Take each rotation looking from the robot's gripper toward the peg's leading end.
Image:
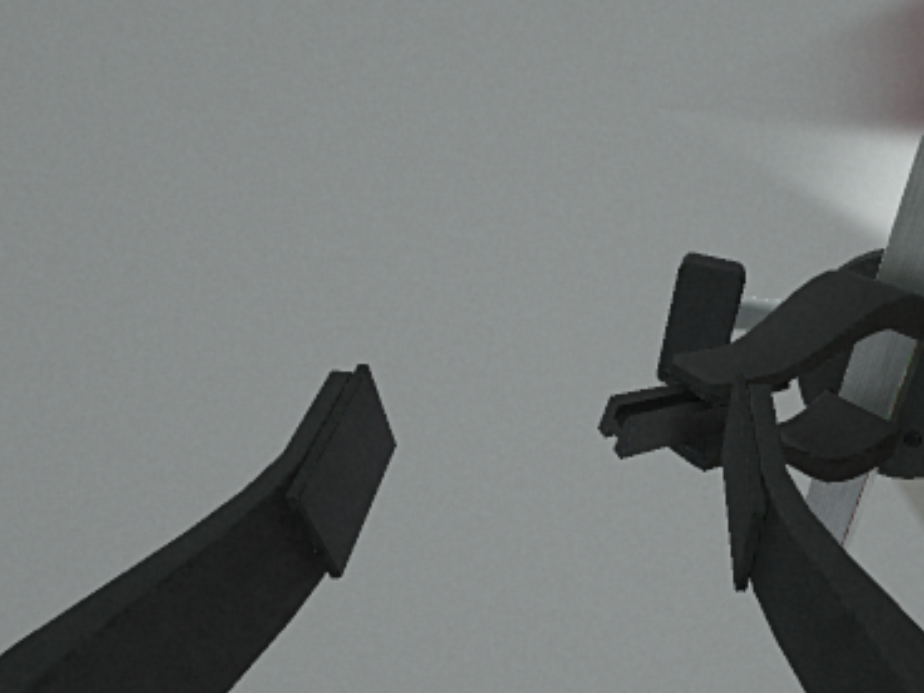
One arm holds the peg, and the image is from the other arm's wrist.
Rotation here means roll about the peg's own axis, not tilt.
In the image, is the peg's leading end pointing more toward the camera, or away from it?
Toward
